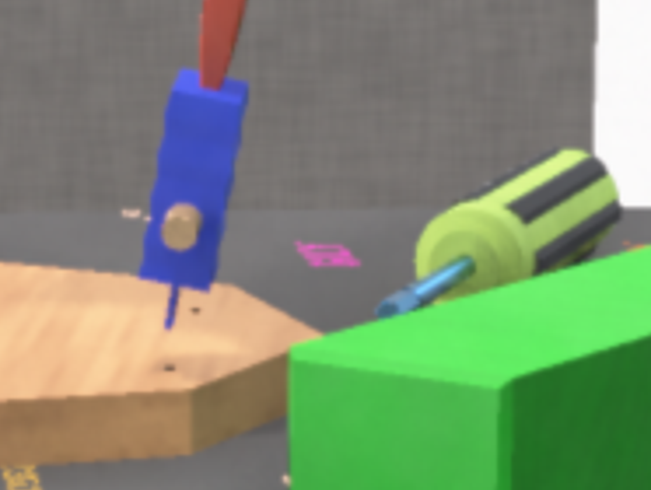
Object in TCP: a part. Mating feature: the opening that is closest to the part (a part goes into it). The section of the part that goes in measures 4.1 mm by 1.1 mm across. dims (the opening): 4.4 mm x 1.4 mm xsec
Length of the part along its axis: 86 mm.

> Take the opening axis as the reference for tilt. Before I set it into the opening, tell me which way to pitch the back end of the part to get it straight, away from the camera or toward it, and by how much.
Away from the camera by 10°

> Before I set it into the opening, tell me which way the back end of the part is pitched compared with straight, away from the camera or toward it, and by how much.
Toward the camera by 10°

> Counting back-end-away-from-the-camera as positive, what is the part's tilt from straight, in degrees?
-10 degrees

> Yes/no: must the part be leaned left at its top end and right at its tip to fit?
yes
